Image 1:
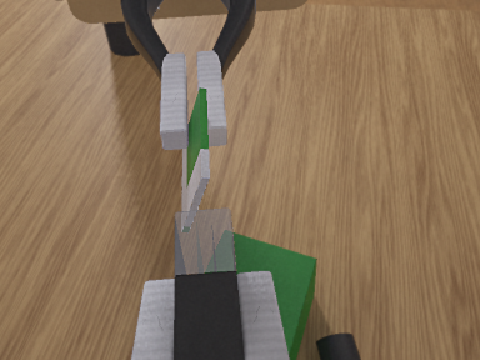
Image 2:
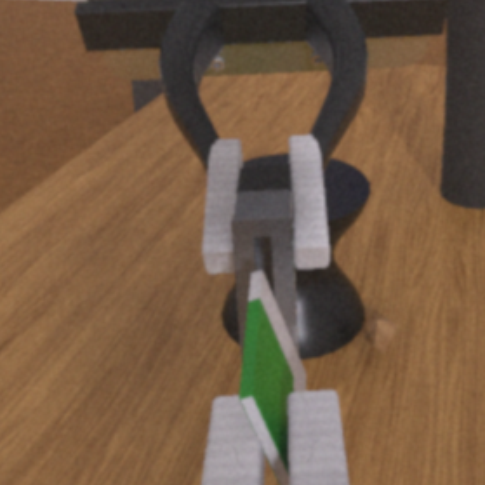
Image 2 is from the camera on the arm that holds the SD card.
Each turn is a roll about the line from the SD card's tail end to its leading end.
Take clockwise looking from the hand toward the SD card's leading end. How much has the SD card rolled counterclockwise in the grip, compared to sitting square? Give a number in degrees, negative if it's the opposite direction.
17.0

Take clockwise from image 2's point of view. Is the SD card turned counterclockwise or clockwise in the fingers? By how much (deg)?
Counterclockwise, 17.0 degrees
